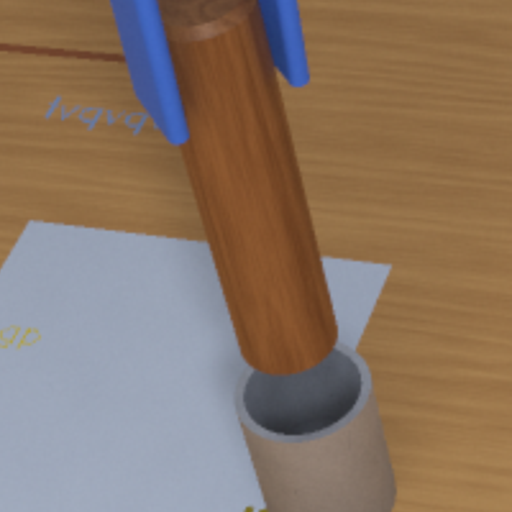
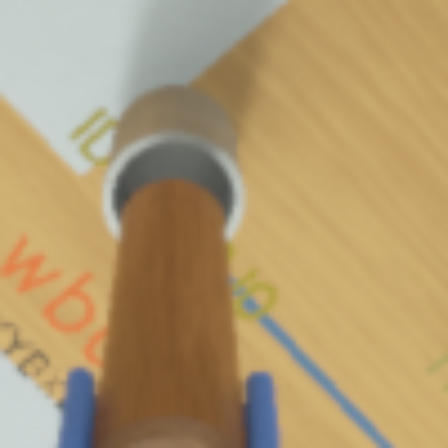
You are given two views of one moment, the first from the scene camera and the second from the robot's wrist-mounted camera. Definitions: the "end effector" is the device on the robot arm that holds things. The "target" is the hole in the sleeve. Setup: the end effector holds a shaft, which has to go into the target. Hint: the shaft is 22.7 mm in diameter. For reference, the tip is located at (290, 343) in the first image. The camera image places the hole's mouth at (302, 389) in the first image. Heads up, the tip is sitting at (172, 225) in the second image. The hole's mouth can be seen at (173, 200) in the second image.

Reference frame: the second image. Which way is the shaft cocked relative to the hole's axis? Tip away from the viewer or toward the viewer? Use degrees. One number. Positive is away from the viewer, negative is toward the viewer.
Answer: 0
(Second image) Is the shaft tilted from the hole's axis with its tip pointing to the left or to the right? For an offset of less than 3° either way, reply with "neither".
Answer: neither
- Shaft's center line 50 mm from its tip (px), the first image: (246, 182)
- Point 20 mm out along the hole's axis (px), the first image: (286, 330)
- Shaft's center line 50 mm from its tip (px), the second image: (171, 332)
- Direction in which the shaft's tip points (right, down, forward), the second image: [0.00, -0.41, 0.91]
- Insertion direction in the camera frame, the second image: [0.00, -0.41, 0.91]
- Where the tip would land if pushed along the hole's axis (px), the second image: (173, 200)
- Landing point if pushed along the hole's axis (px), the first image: (302, 389)
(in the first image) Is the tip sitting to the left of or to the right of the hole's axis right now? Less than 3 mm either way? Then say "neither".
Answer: neither
